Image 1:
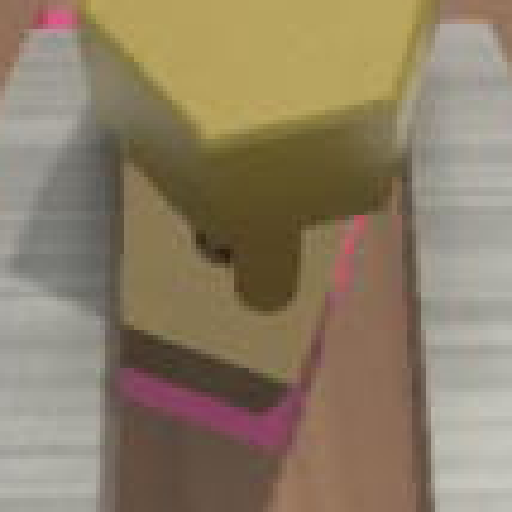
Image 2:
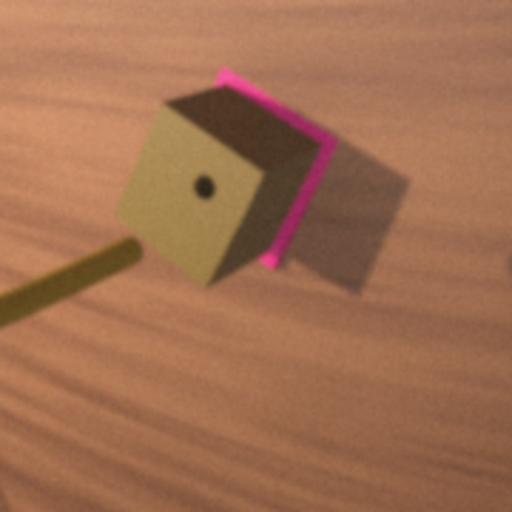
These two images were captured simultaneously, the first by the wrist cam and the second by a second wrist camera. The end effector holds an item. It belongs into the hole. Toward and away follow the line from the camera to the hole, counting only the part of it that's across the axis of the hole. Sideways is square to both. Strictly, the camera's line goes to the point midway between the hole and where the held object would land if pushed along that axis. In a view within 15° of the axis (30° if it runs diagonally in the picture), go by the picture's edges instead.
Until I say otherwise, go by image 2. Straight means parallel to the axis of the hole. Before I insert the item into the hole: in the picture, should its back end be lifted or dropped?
Lifted
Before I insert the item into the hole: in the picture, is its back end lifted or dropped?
Dropped
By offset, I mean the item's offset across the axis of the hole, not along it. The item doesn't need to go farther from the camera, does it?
Yes, it does.
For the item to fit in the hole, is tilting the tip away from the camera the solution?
Yes
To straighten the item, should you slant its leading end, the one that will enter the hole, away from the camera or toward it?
away
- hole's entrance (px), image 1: (225, 236)
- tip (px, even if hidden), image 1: (266, 282)
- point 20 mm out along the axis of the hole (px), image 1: (259, 186)
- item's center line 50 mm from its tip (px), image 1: (264, 50)
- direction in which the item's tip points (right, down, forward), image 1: [0.00, 0.34, 0.94]
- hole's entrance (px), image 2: (204, 187)
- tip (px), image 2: (135, 247)
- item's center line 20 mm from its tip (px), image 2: (16, 304)
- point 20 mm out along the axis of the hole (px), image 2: (123, 220)
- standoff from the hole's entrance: 26 mm
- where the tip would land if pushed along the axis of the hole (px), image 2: (240, 200)
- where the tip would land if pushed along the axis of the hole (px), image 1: (221, 336)
